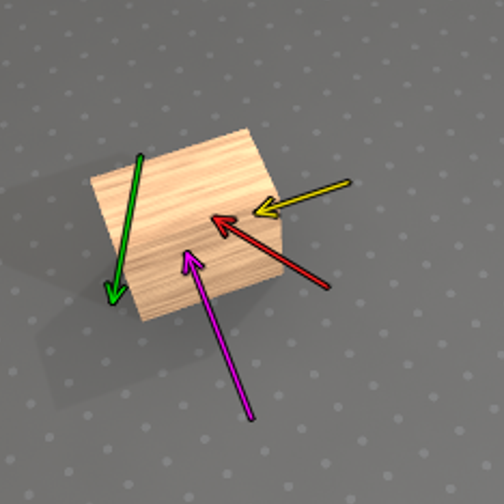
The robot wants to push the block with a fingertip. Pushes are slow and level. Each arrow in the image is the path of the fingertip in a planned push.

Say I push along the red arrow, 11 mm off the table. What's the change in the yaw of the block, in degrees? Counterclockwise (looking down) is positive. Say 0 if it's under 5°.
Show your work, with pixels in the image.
The push goes from [327, 287] to [214, 218].
In the image, it goes mostly left.
The center of mass is at [192, 229]. Projected to the push's height, it's at [196, 245].
The push's line passes above the center of mass.
Pushing left, above the center of mass, turns it counterclockwise.
Answer: 45
